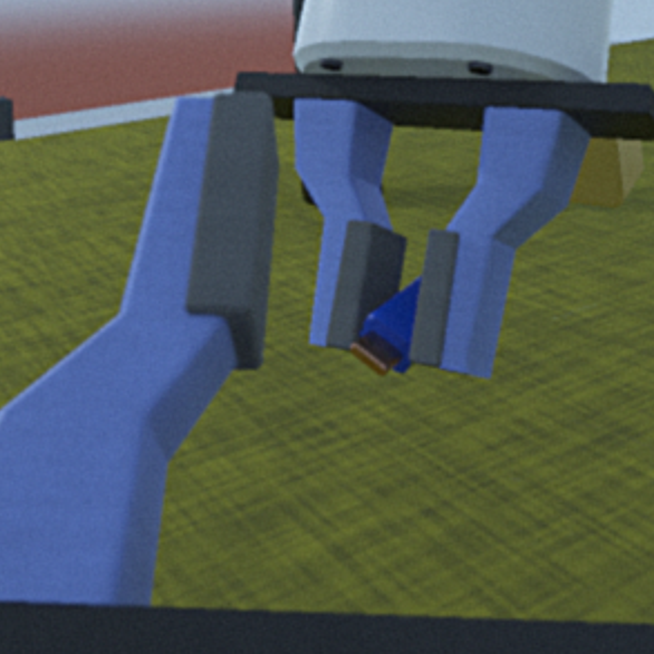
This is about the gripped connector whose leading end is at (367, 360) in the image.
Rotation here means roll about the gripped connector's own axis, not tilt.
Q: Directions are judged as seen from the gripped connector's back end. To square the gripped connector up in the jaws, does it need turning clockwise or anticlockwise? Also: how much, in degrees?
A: 29 degrees clockwise
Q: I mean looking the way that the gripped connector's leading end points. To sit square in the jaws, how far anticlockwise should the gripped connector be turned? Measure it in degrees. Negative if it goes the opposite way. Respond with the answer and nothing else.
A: -29
